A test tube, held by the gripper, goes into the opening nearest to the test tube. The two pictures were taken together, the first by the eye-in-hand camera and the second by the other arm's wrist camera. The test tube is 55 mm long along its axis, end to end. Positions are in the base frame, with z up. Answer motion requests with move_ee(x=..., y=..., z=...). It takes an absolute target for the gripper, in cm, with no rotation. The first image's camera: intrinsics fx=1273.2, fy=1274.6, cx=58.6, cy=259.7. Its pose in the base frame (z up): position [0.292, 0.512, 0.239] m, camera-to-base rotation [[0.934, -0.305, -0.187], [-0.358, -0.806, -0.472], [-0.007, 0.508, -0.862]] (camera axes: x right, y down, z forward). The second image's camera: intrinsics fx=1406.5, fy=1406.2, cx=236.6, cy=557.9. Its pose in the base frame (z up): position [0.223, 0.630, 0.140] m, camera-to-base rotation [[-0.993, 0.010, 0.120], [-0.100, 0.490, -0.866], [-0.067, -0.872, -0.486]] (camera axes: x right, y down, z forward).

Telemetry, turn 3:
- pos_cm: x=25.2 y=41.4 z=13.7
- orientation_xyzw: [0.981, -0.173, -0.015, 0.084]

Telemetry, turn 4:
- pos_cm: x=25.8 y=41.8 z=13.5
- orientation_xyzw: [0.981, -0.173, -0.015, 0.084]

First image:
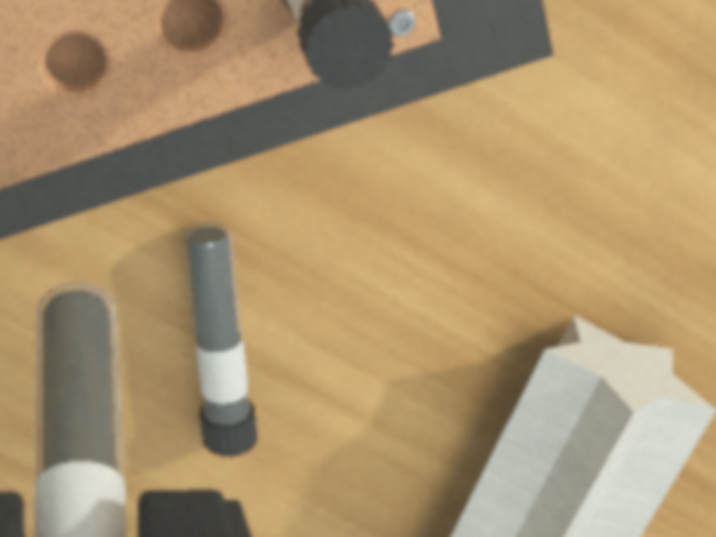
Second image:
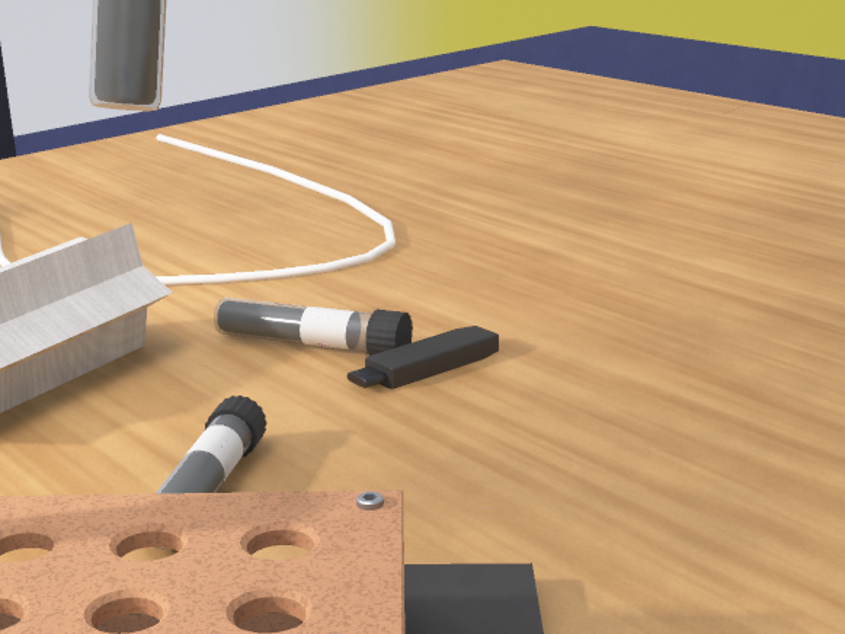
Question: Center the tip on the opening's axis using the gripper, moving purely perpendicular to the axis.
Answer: move_ee(x=26.0, y=42.4, z=13.5)

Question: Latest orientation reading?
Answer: [0.981, -0.173, -0.015, 0.084]

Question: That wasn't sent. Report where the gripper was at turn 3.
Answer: x=25.2 y=41.4 z=13.7

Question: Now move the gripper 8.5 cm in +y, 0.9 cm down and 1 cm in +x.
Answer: move_ee(x=26.8, y=50.3, z=12.6)
